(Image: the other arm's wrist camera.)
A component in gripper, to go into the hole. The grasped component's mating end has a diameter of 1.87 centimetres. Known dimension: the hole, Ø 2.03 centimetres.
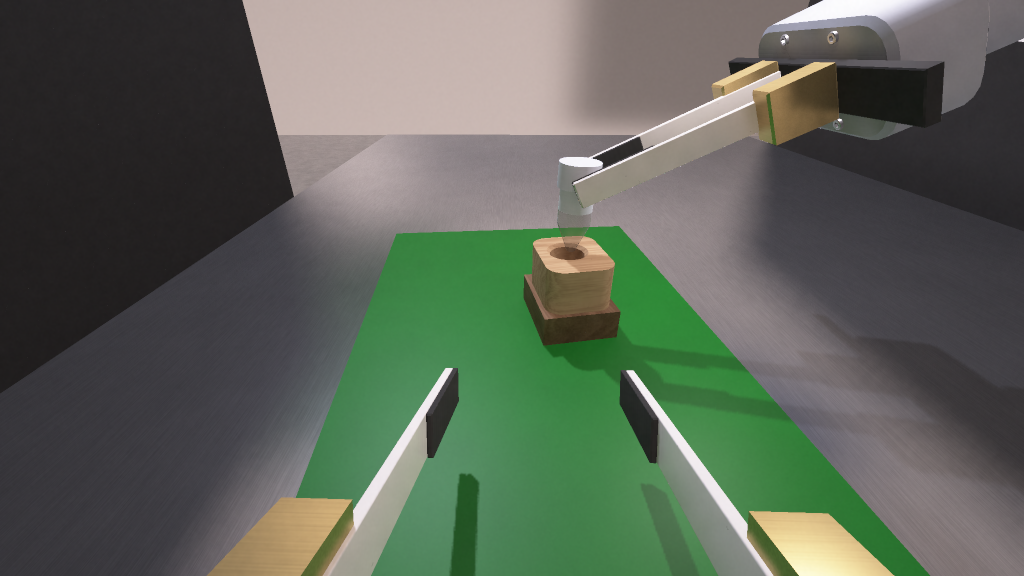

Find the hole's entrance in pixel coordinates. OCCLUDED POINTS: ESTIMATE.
[567, 251]
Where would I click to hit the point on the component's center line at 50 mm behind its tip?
[580, 162]
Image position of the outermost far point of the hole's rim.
[568, 244]
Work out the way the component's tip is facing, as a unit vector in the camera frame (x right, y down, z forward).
[-0.04, 0.86, 0.50]
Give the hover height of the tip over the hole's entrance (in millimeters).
1.4 mm
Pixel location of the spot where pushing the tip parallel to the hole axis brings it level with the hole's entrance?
[570, 252]
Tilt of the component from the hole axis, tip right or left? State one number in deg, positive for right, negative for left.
-2
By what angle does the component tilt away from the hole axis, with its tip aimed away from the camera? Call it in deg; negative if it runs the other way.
0
